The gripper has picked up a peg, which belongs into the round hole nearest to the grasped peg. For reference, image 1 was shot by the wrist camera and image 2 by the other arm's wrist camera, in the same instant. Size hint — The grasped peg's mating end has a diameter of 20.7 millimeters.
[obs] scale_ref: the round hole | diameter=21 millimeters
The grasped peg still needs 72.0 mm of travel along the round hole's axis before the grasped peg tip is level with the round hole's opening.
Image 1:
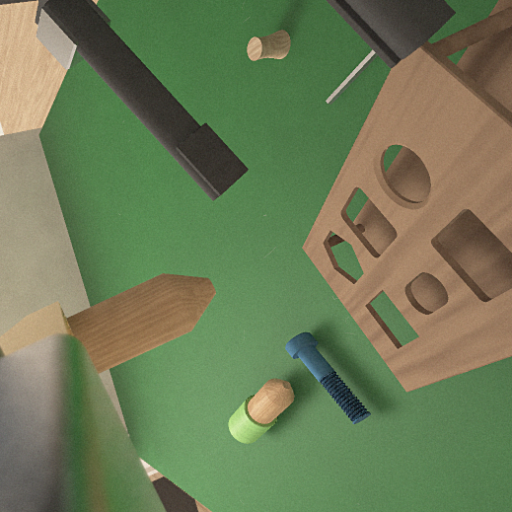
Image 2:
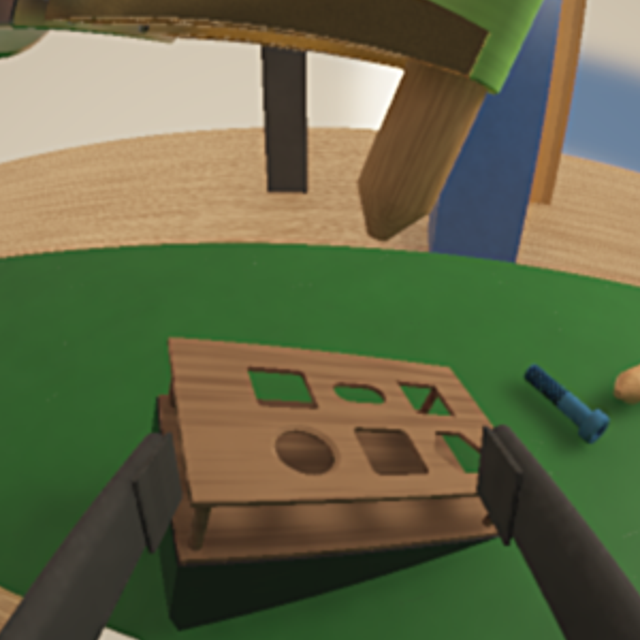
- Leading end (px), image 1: (211,285)
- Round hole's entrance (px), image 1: (400,175)
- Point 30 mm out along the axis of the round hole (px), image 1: (316,215)
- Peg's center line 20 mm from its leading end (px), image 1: (155,311)
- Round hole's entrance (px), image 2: (306,449)
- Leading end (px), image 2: (376,237)
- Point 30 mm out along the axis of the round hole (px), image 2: (336,377)
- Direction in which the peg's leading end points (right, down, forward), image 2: [-0.34, 0.71, 0.62]
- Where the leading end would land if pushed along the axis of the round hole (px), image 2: (296,433)
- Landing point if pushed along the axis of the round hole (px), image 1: (417,190)
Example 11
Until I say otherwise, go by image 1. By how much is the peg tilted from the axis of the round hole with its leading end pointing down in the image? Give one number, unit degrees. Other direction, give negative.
0
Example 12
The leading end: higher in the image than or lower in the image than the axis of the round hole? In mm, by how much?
6.5 mm lower
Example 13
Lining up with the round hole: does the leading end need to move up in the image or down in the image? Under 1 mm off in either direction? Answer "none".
Up
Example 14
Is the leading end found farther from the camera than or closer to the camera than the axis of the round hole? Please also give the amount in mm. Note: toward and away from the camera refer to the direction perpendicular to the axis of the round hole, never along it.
3.6 mm closer
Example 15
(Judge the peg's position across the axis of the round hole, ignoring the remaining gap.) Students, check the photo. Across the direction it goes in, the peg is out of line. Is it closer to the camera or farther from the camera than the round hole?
Closer
